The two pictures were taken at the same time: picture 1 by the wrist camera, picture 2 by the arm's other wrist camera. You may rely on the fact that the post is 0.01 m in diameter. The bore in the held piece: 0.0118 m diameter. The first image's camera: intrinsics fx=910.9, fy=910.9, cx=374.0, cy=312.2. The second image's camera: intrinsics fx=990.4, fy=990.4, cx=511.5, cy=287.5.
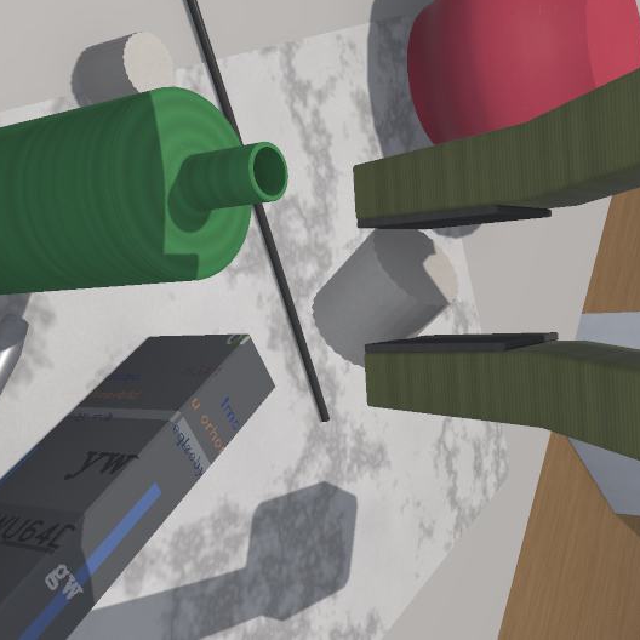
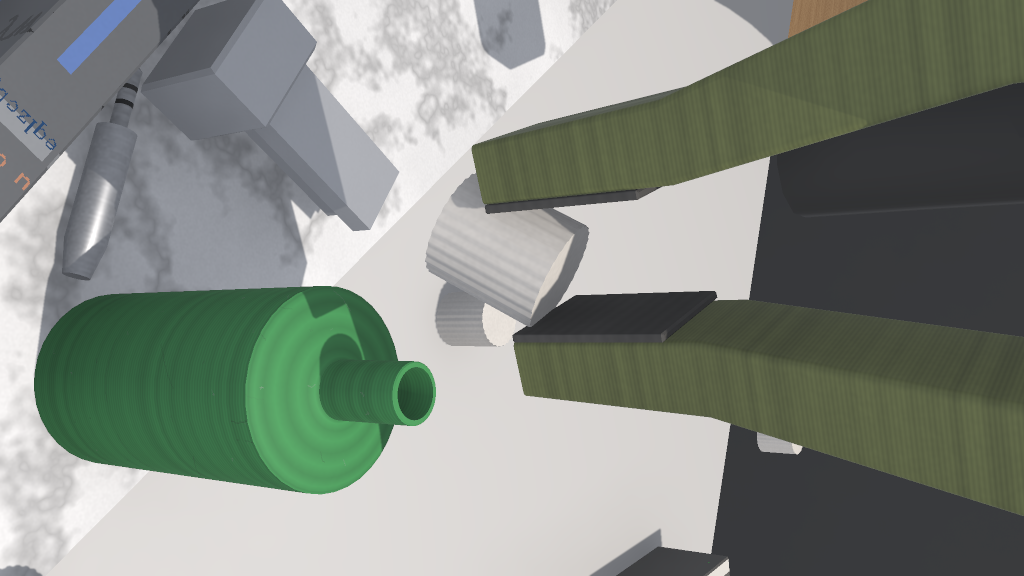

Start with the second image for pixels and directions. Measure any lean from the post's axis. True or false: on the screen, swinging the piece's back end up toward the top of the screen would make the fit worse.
False
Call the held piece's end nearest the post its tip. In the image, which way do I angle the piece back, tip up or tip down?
Tip down
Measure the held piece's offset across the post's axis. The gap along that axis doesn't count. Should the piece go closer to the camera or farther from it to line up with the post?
Farther
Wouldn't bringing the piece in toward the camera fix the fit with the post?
No
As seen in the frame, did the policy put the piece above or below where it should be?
Above
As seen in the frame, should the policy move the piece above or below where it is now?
Below
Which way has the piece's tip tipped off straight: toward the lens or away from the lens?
Toward the lens, by 21°.
